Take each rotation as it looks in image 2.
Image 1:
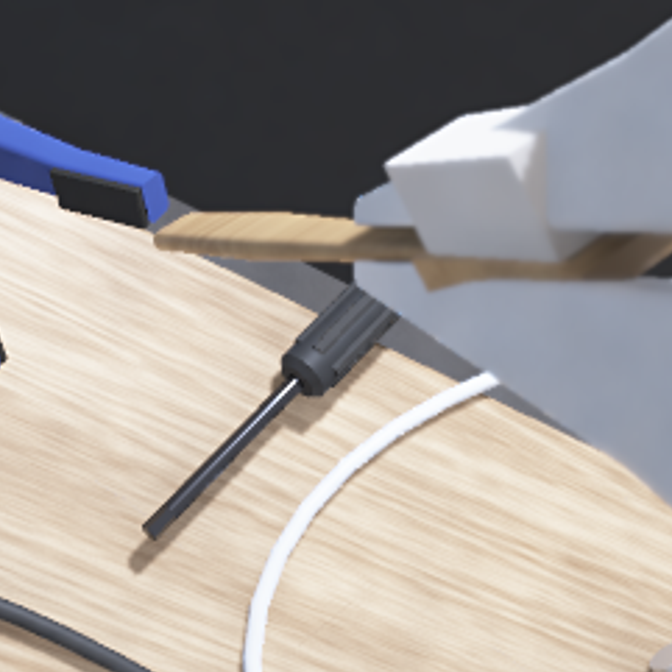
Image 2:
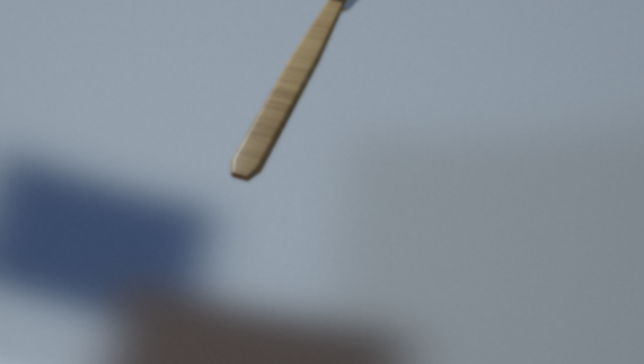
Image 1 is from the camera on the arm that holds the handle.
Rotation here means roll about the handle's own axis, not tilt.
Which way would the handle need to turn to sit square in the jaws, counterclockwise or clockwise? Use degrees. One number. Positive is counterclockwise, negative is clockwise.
30
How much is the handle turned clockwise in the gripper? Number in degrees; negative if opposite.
30
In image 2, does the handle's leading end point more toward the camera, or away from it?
Toward
